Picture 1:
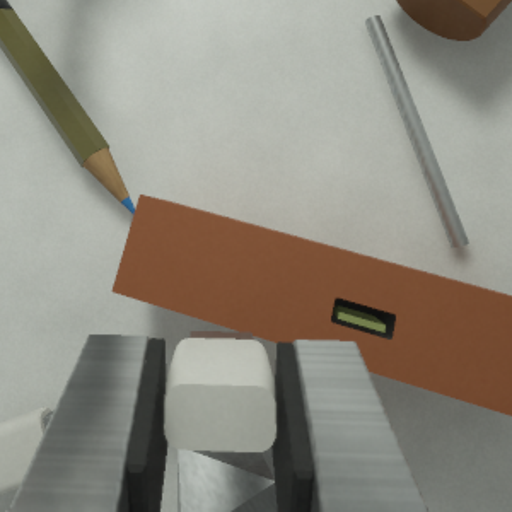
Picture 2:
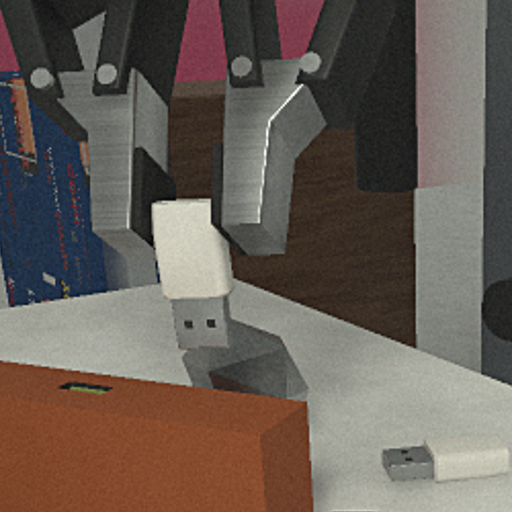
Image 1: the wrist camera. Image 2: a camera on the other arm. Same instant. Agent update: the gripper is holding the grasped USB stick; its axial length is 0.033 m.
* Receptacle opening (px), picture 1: (363, 318)
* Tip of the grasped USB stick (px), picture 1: (220, 343)
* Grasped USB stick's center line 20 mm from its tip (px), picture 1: (220, 381)
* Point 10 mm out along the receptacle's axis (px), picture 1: (374, 328)
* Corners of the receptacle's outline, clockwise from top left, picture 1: (335, 296), (396, 314), (392, 340), (330, 322)
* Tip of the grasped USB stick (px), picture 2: (206, 346)
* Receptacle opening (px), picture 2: (85, 387)
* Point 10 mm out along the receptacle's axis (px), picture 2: (79, 346)
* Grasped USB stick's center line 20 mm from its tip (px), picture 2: (193, 259)
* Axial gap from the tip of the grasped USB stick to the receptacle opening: 10.0 mm
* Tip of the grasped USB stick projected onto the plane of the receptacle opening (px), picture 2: (210, 387)
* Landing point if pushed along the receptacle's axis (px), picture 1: (224, 332)
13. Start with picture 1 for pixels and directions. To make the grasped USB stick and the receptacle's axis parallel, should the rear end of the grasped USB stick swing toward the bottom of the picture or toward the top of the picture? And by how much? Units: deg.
3° up
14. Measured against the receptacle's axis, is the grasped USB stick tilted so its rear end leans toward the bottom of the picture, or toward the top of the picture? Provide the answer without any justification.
Down
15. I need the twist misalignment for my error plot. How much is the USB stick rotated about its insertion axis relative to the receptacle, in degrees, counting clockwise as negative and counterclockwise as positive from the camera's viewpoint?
14°
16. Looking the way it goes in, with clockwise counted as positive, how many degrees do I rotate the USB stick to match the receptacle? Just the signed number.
+14
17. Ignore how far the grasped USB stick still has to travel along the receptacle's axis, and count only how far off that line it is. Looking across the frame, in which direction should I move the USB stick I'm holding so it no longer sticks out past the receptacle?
To the right.
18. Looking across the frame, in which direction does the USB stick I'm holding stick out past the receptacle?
To the left.
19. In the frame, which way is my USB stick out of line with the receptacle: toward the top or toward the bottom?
bottom
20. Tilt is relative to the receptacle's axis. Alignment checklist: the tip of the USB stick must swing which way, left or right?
right
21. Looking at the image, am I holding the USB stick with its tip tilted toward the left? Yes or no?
Yes
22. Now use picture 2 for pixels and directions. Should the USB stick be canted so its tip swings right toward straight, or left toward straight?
Left
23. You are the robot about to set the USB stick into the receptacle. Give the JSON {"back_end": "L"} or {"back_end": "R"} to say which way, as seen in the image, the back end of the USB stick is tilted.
{"back_end": "L"}
